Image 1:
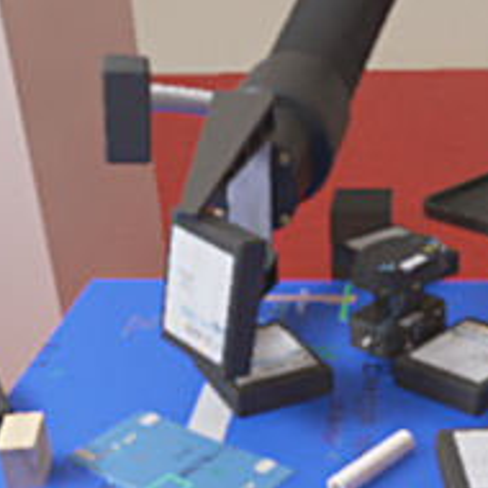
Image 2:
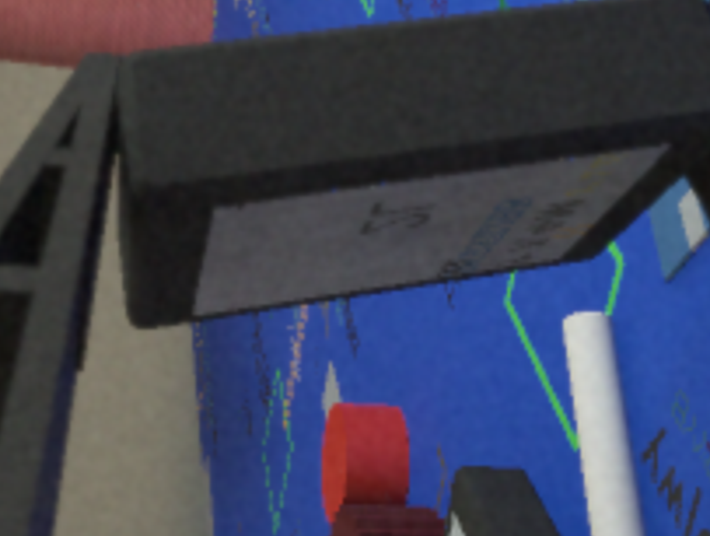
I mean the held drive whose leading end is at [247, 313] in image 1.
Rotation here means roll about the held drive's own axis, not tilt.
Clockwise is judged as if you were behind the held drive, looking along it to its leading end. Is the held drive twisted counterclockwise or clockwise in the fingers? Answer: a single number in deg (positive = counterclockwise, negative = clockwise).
+12

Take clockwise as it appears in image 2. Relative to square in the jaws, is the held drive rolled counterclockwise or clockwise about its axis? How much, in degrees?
counterclockwise, 12 deg

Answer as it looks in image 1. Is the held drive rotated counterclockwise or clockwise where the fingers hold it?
clockwise

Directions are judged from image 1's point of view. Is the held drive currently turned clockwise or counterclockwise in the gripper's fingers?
clockwise

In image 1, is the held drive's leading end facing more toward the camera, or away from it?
toward
